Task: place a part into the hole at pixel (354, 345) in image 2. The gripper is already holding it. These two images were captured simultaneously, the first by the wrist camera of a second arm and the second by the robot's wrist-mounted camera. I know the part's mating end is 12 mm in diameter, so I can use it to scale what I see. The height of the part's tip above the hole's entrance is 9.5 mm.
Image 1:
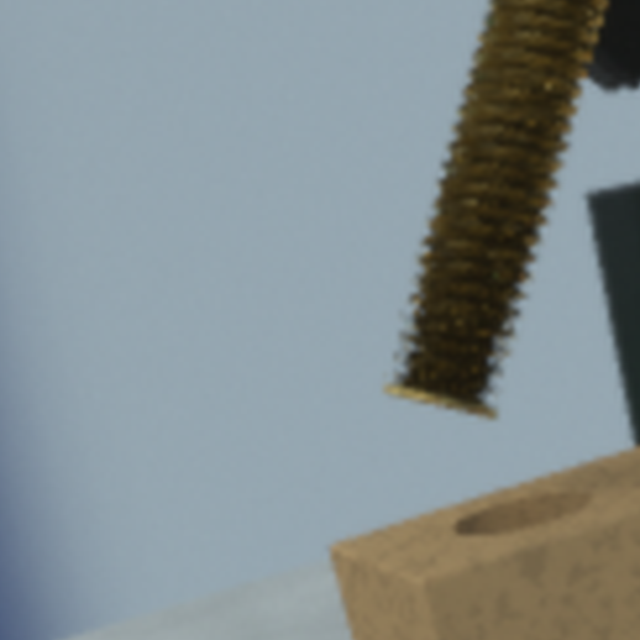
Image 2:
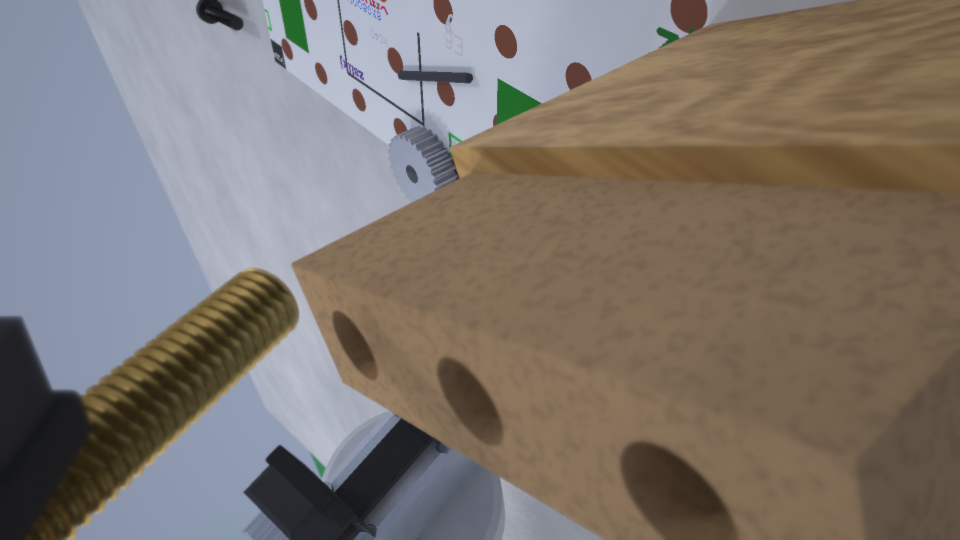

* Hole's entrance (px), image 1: [522, 512]
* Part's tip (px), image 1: [439, 406]
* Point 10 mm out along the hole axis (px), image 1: [499, 406]
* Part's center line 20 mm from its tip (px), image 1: [491, 207]
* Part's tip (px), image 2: [268, 299]
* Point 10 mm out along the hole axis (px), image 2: [301, 377]
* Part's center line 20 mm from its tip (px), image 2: [173, 380]
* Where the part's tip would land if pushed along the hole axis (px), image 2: [322, 271]
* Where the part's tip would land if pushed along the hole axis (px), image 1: [460, 500]

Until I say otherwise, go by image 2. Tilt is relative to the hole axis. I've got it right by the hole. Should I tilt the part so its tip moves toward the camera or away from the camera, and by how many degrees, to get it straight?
Tip toward the camera, 25.2°

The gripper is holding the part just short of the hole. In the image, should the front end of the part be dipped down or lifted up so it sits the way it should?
down

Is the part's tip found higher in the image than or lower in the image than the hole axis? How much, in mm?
12.9 mm higher

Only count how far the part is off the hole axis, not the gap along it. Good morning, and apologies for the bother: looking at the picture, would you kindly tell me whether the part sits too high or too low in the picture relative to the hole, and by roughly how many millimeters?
Too high, by 12.9 mm

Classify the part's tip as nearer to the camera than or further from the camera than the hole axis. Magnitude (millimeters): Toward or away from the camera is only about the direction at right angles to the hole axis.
4.6 mm nearer

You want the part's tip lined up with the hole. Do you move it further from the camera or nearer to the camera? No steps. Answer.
Further

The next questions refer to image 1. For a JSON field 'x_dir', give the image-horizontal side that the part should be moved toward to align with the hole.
right

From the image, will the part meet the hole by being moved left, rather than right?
No
